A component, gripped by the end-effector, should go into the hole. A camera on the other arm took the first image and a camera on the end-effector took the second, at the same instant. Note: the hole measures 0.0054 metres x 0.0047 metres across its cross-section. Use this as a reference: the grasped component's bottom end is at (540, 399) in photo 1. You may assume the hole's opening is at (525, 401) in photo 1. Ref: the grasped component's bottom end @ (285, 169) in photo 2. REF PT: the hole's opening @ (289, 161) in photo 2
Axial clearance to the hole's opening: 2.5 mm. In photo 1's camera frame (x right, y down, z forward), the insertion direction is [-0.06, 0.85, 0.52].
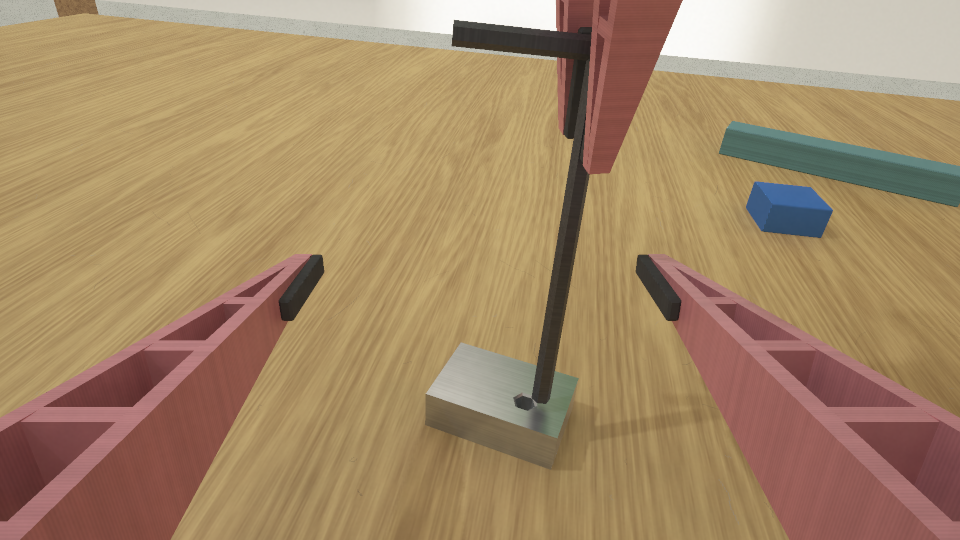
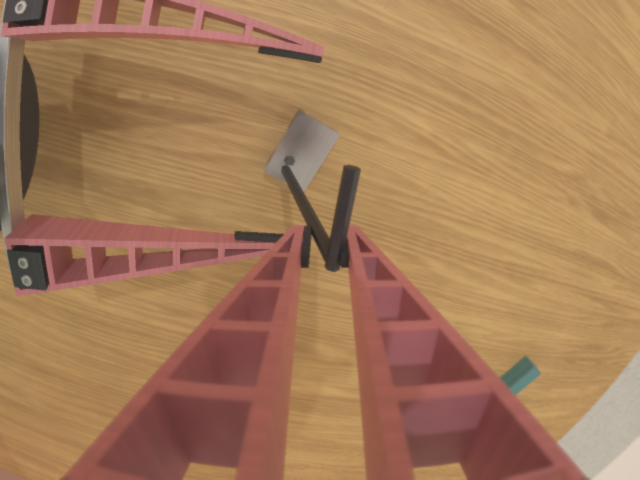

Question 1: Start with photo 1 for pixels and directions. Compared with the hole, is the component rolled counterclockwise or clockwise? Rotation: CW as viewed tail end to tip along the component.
counterclockwise
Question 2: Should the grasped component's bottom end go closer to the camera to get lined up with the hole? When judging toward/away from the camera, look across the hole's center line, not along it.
no
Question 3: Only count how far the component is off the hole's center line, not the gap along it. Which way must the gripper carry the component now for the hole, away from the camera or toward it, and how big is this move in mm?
Away from the camera, 0.8 mm.
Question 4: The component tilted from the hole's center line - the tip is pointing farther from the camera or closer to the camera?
closer
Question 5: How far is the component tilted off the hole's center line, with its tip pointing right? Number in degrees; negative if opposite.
0
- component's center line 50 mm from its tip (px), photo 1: (572, 213)
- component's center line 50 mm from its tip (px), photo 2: (307, 211)
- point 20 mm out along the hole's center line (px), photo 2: (290, 172)
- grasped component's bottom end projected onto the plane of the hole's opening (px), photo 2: (285, 167)
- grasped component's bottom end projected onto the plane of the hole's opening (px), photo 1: (539, 406)
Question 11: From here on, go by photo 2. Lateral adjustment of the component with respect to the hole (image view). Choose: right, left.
Right
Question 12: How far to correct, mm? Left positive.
-2.3 mm
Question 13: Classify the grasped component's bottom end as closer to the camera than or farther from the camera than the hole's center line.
farther
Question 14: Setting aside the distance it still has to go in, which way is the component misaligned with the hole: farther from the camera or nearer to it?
Farther
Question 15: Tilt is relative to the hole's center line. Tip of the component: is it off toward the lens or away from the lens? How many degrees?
Toward the lens, 4°
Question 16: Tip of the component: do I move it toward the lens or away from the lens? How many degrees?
Away from the lens, 4°
